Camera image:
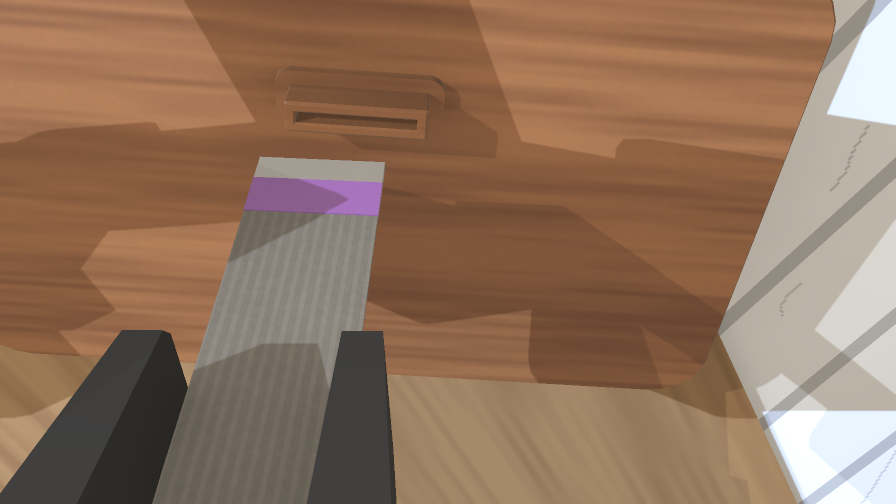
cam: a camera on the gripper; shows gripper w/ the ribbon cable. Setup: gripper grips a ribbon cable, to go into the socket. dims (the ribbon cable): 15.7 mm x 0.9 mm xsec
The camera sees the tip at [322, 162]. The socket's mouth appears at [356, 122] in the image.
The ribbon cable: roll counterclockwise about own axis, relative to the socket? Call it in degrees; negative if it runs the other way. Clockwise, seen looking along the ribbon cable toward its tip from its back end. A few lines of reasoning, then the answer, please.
Across its tip, its midline runs from [260, 159] to [385, 165]
Matched to the socket, that would run from [260, 157] to [385, 166]
So it's rolled about 2° counterclockwise
=> +2

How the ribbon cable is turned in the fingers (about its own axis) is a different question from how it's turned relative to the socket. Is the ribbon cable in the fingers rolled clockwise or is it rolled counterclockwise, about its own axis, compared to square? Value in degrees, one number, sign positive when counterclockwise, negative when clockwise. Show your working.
Across its tip, its midline runs from [260, 159] to [385, 165]
Square in the fingers, that would run from [260, 161] to [384, 162]
So it's rolled about 3° clockwise
=> -3

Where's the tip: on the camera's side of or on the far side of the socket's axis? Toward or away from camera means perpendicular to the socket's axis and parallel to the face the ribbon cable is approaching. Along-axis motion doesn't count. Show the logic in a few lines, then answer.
Tip at [322, 162], socket at [356, 122]
Gap along the axis ≈ 9.4 mm
Pushed straight in, it lands at [332, 123]
Its miss has a component of 6.8 px away from the camera
Scale that way ≈ 6.36 px/mm
Offset = 6.8 / 6.36 = 1.1 mm
=> far side

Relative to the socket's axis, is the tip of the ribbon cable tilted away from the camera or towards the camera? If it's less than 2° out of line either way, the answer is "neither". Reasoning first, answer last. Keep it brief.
If it were straight, the ribbon cable would be seen about 35° from end-on
It's seen about 39° from end-on
Its back end leans 39 - 35 = 4° away from the camera, so its tip points towards the camera
=> towards

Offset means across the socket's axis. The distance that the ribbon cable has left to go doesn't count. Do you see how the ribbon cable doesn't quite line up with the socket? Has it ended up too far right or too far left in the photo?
It's ended up too far left.

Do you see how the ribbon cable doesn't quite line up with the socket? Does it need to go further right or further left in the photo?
It needs to go further right.
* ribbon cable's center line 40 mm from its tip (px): [262, 432]
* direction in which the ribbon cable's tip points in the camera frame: [0.03, -0.69, 0.72]
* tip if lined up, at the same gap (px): [348, 161]
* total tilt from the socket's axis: 4°
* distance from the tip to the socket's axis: 3.3 mm
